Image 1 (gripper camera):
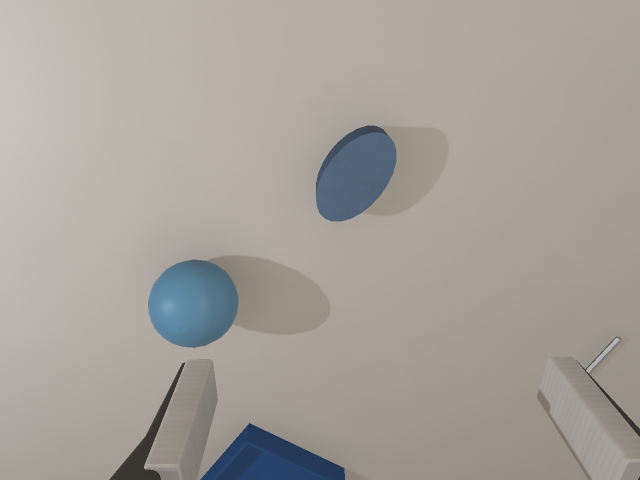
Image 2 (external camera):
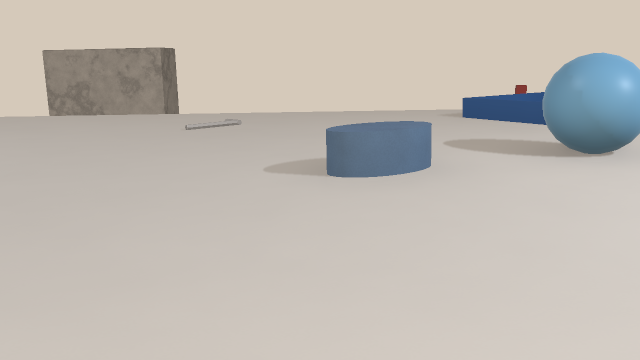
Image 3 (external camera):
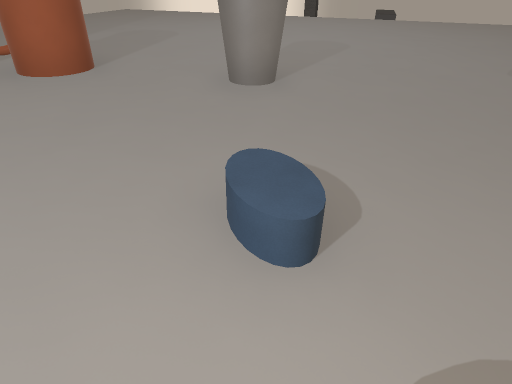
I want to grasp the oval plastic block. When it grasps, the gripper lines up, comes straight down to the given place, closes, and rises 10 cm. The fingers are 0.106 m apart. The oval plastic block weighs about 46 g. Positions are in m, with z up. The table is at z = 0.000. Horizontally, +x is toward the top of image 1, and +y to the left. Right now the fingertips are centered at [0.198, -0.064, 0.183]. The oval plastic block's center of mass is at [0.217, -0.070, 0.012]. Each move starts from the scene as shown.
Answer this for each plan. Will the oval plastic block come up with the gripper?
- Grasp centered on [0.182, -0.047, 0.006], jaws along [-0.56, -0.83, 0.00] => No
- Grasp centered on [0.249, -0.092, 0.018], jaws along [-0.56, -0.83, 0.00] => No
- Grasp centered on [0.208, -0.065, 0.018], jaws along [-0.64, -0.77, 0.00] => Yes
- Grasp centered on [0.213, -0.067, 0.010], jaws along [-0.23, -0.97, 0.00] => Yes
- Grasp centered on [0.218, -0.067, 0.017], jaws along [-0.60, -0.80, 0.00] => Yes
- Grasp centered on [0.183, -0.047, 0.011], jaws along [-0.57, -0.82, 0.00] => No
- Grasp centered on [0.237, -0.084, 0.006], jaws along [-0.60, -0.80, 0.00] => Yes
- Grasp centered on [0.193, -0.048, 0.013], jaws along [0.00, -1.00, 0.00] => No
